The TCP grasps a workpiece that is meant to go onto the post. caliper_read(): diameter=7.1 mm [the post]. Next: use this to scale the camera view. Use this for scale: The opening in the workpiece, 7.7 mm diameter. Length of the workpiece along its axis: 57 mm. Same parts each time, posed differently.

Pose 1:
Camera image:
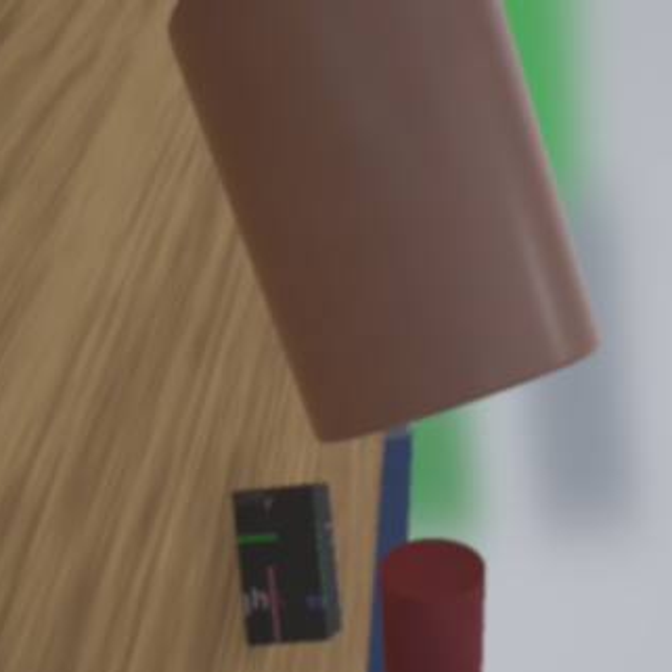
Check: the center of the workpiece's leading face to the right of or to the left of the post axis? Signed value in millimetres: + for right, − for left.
+1.6
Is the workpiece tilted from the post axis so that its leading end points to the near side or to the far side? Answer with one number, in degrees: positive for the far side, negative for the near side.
-20
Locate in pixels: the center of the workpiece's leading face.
(457, 394)

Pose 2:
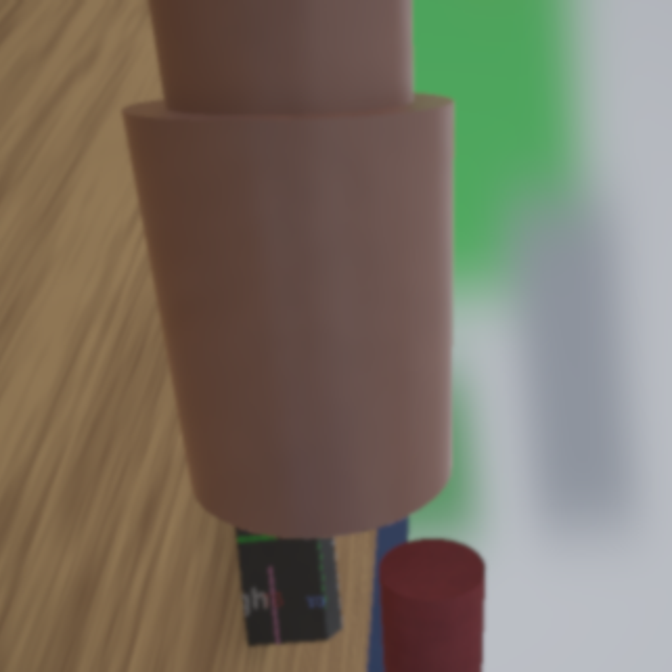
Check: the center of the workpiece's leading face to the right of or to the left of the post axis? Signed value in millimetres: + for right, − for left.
-7.0
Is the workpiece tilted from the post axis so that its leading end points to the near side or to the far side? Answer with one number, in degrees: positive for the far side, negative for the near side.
0
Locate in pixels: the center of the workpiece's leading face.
(323, 470)

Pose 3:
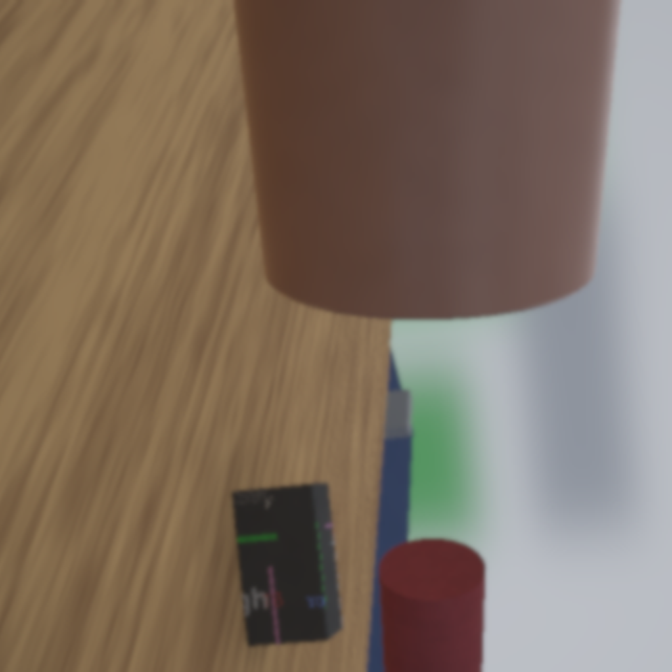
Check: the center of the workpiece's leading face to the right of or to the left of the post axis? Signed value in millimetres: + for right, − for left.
0.0
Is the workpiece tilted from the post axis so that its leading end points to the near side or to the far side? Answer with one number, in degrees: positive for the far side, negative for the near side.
0
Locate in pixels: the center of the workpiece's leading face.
(429, 270)

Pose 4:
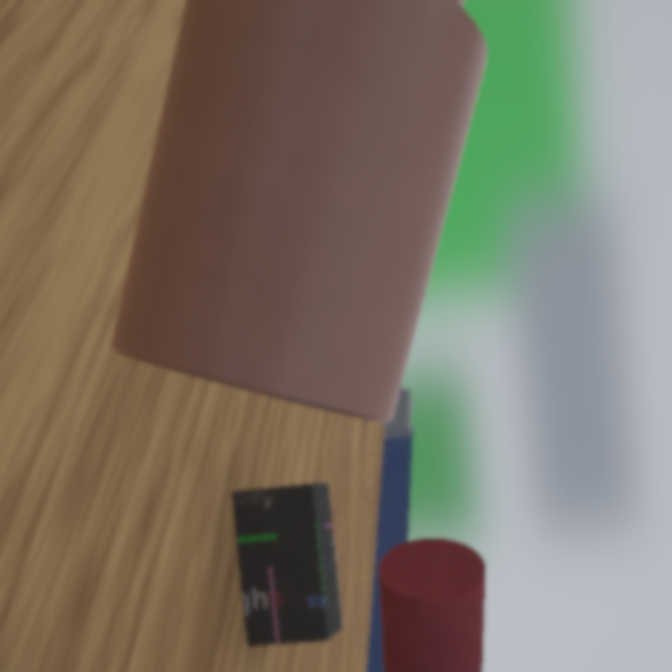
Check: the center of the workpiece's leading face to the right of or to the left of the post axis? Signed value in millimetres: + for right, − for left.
-10.5
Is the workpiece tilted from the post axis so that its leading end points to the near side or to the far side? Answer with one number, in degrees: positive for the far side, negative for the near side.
-22
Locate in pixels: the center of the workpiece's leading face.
(256, 387)

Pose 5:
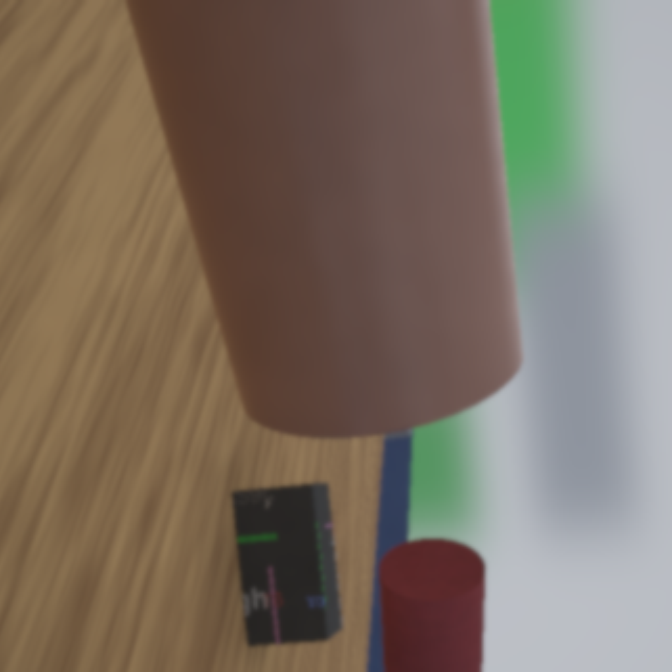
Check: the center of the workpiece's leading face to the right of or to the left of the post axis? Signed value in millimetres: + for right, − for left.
-2.9
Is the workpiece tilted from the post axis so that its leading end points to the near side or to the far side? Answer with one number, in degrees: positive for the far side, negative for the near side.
-1
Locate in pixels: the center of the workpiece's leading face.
(382, 376)

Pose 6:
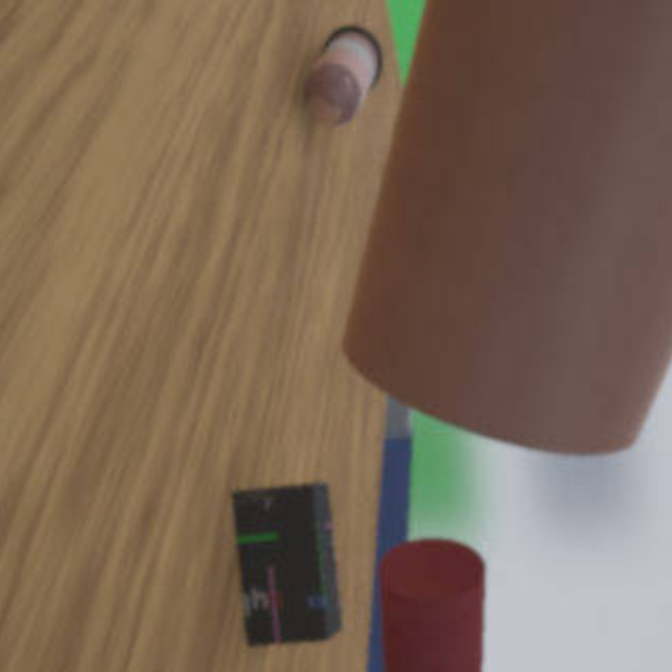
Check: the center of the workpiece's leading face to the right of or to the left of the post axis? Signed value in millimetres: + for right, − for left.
+3.4
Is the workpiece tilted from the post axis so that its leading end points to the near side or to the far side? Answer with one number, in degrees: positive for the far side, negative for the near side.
-5
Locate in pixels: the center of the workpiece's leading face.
(489, 386)

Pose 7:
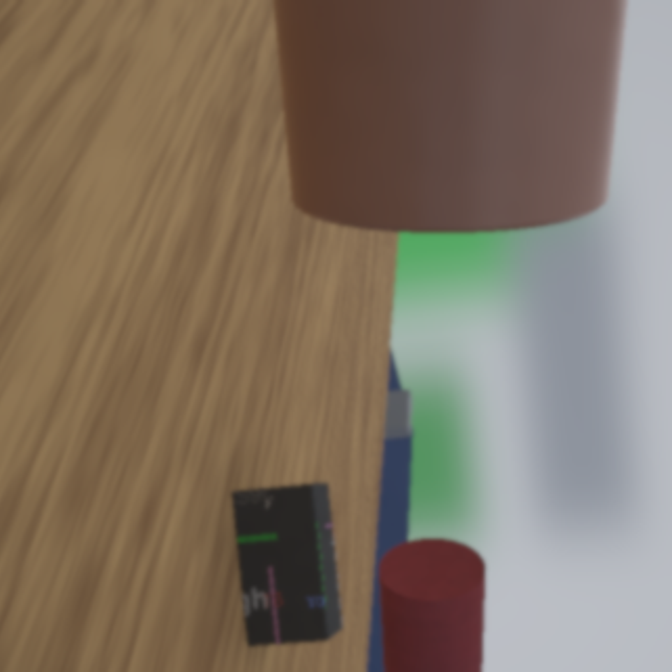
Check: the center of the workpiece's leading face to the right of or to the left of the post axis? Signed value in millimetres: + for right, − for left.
+1.1
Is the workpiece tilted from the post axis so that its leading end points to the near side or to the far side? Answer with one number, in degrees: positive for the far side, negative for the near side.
0
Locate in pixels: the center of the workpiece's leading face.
(449, 199)

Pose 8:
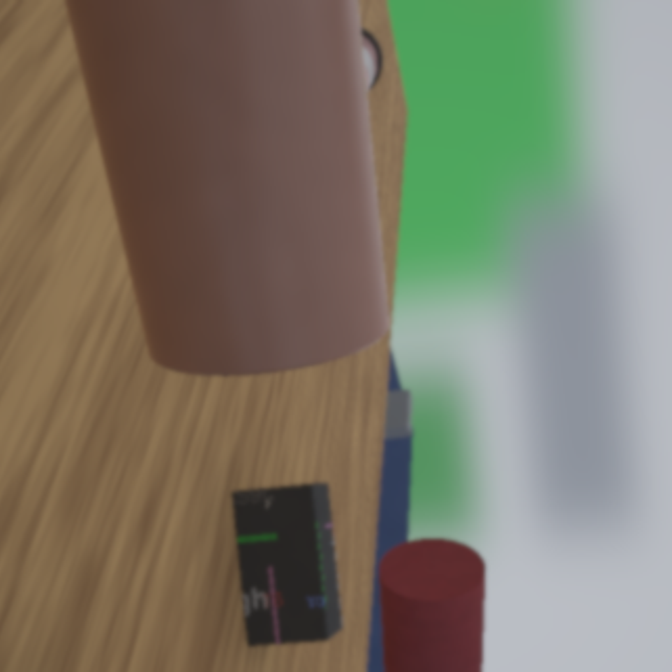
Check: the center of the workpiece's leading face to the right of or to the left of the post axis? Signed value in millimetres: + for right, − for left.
-10.0
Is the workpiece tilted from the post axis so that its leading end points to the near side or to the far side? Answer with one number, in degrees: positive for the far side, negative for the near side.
-4
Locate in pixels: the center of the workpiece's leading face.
(272, 339)
